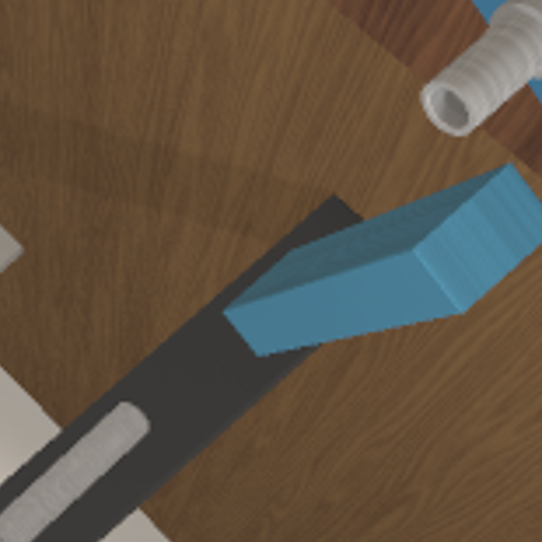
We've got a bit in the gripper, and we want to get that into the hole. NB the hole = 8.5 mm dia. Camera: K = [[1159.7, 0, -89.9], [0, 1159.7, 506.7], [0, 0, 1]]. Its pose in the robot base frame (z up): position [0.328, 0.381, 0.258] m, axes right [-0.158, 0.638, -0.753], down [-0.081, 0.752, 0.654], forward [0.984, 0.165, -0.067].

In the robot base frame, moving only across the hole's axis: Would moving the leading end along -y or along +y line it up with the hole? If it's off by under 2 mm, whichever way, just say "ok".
-y
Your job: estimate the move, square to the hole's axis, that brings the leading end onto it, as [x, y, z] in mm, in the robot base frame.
[-0.1, -4.8, 0.0]
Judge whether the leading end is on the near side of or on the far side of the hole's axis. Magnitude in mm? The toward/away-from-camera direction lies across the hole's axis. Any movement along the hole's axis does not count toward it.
far side, 1.1 mm
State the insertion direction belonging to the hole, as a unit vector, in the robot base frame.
[0.00, 0.00, -1.00]
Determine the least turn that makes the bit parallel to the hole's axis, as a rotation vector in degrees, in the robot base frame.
[1, 2, 0]
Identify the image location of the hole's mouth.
(447, 109)
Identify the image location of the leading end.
(137, 414)
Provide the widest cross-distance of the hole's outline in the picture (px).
46 px
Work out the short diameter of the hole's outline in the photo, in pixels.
29 px
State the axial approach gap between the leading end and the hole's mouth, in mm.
80.9 mm
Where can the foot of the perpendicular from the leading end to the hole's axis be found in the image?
(121, 394)
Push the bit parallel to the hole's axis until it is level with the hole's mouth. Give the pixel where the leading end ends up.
(461, 130)
